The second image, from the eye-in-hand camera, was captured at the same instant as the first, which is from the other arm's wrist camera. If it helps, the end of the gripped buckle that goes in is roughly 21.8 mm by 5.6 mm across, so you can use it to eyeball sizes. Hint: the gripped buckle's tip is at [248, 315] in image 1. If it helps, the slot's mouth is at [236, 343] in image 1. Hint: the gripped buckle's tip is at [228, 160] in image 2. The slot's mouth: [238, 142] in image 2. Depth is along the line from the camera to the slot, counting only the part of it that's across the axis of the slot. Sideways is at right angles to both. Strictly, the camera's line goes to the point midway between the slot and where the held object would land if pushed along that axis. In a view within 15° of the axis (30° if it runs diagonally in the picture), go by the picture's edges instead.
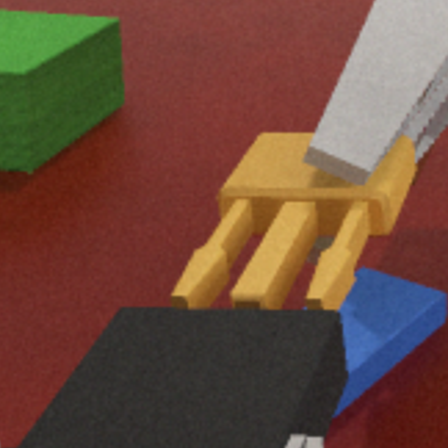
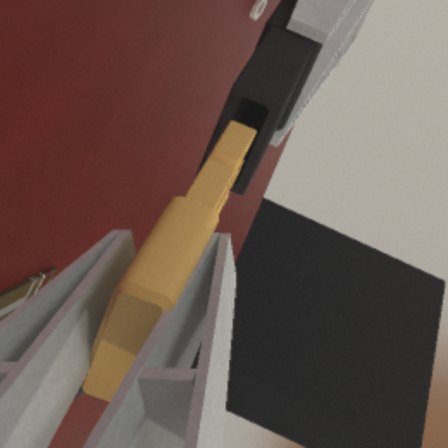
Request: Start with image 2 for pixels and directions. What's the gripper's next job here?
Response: It's lined up and straight, so guide it straight in.
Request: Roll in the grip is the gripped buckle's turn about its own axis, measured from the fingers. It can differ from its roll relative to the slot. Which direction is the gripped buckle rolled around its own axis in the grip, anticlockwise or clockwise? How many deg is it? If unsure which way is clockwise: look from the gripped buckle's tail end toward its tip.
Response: Clockwise, 26°
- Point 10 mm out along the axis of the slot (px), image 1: [264, 292]
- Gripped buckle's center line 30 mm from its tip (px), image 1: [318, 189]
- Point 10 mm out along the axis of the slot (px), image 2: [219, 175]
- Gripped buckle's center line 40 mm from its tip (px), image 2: [124, 345]
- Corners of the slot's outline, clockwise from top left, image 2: [240, 95], [270, 108], [236, 186], [207, 174]
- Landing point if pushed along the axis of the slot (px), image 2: [238, 143]
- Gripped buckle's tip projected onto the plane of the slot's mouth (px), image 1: [233, 342]
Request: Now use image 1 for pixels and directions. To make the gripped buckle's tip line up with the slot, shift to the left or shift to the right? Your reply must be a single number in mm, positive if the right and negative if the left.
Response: 0.4
